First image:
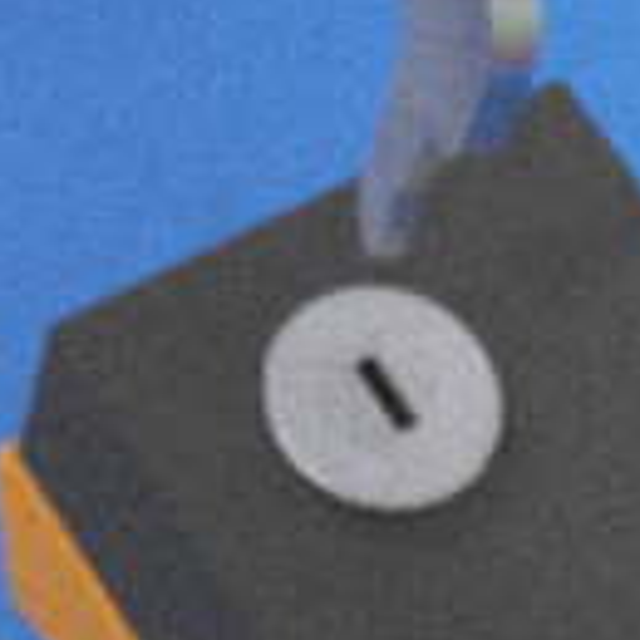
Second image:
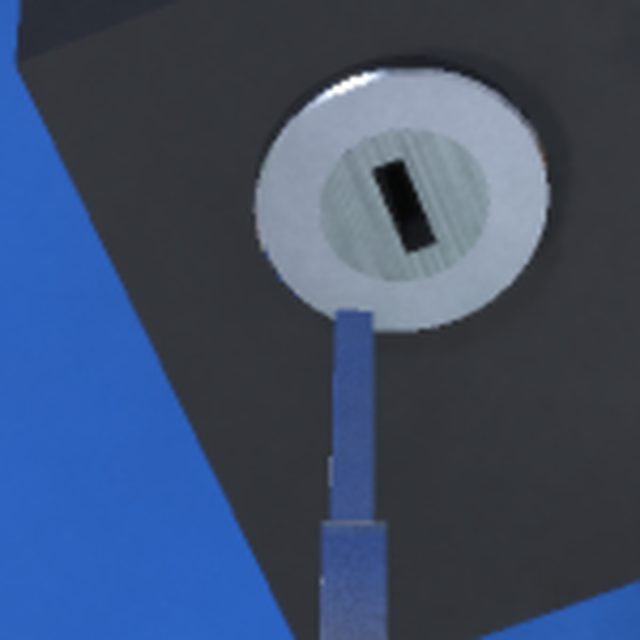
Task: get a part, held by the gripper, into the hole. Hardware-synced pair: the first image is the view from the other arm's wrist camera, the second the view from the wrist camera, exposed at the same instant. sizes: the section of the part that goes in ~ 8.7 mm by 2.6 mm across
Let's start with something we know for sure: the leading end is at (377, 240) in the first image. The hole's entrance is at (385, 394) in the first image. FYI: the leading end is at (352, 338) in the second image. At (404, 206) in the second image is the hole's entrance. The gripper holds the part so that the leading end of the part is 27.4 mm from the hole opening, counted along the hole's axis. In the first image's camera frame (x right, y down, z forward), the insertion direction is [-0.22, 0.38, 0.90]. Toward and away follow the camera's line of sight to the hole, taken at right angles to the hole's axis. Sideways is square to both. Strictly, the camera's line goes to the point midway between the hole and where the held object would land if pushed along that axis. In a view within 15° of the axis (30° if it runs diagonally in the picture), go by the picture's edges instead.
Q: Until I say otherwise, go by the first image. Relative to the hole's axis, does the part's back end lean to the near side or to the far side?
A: Near side
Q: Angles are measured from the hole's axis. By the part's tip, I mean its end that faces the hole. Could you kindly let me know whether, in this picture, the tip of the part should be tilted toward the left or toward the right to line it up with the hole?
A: The tip should be tilted toward the left.
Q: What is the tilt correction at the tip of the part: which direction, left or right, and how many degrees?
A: Left, 4°
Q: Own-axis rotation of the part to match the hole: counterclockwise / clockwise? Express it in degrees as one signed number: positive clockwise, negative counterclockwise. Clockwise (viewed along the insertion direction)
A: -22
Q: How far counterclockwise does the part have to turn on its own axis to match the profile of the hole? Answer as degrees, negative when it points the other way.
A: 22
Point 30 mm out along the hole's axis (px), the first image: (470, 256)
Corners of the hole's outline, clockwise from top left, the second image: (370, 169), (402, 156), (437, 243), (406, 254)
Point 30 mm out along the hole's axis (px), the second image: (456, 397)
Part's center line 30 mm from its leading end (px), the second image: (349, 607)
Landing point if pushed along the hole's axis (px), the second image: (318, 170)
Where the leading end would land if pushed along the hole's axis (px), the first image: (309, 368)
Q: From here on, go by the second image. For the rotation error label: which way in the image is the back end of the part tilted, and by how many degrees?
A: Left, 7°
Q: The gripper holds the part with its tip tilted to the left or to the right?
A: The tip is tilted to the right.
